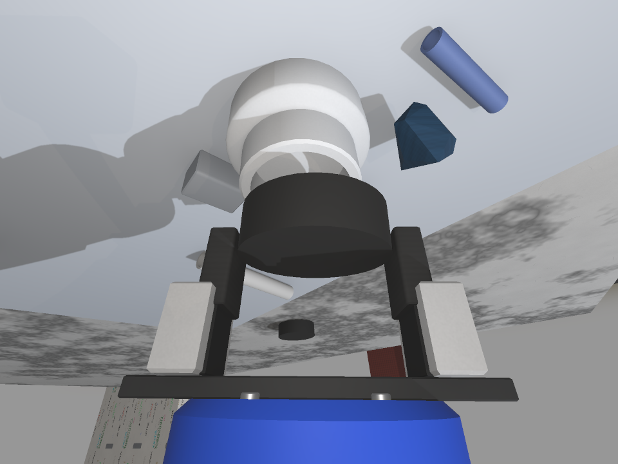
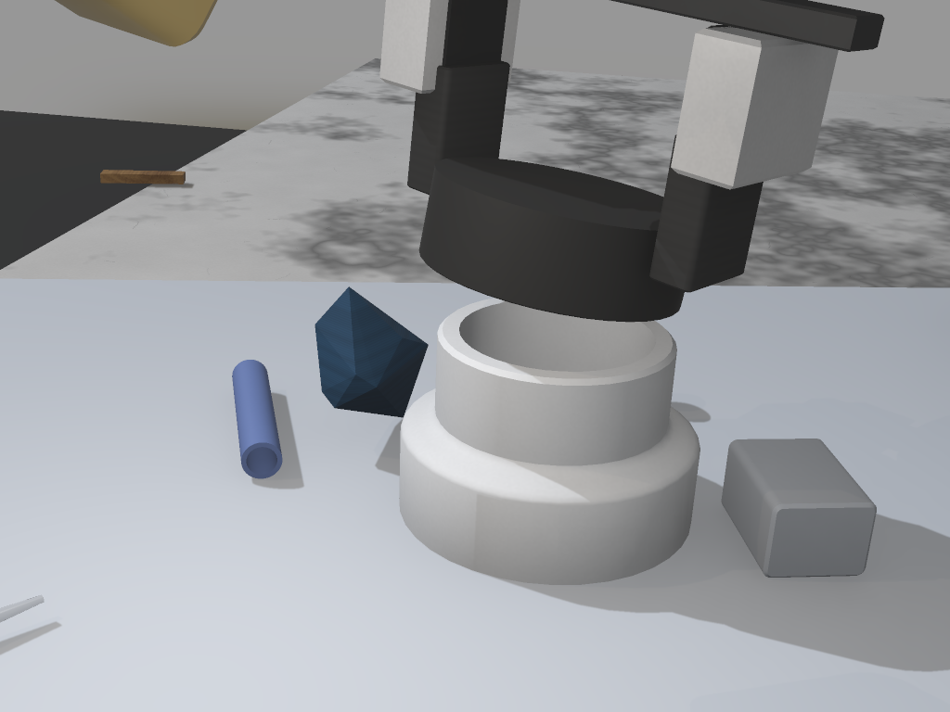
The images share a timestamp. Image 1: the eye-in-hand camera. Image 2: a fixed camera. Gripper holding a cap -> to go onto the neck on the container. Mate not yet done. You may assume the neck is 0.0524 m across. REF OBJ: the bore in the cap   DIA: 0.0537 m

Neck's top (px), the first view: (301, 190)
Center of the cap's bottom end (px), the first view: (314, 214)
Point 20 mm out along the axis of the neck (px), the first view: (303, 229)
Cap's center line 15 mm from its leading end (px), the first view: (314, 248)
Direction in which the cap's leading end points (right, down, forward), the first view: [0.01, -0.91, 0.41]
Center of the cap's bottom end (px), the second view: (549, 276)
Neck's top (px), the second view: (557, 332)
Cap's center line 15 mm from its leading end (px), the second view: (564, 210)
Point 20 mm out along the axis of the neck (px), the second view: (563, 245)
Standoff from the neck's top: 11.2 mm
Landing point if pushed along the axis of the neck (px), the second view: (546, 324)
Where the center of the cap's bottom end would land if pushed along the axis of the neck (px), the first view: (312, 194)

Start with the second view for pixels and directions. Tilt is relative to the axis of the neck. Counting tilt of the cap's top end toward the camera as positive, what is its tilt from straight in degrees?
-4°

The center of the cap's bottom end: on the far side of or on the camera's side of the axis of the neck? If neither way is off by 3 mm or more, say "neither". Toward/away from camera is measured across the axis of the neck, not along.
Far side

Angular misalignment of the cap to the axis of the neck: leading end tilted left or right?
Left

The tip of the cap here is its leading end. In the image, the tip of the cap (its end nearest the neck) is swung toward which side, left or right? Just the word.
left

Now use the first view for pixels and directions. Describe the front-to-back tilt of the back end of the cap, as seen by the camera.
Leaning away from the camera

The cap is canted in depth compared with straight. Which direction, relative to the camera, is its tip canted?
Toward the camera

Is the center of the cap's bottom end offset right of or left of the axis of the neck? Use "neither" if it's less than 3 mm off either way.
Right

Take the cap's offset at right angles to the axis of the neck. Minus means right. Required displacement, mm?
4.9 mm
